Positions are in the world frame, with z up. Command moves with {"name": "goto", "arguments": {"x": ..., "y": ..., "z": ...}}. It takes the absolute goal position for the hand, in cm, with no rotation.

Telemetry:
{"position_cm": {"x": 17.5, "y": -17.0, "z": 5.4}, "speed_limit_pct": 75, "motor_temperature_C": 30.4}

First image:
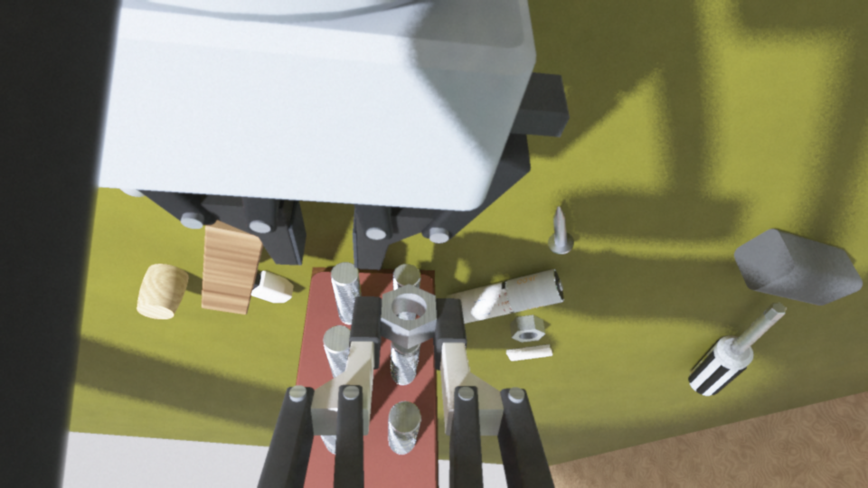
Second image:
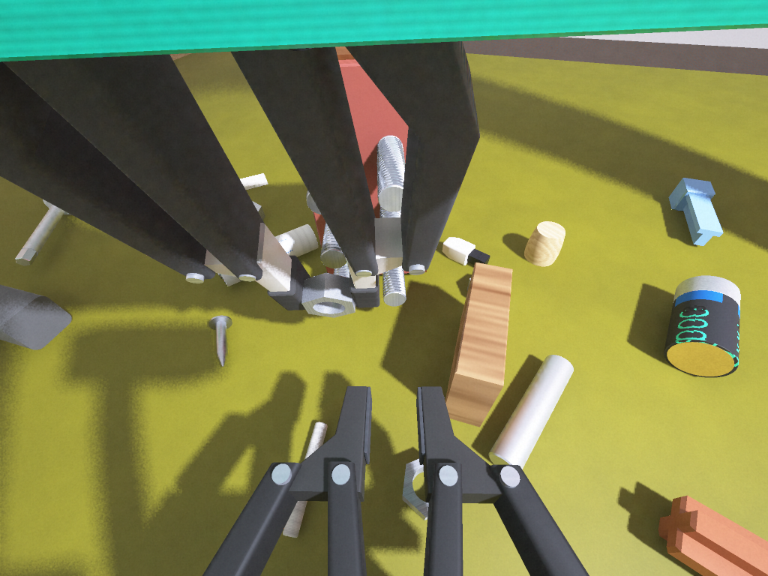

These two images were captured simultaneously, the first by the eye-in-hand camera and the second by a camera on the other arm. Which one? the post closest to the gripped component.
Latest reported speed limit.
75%
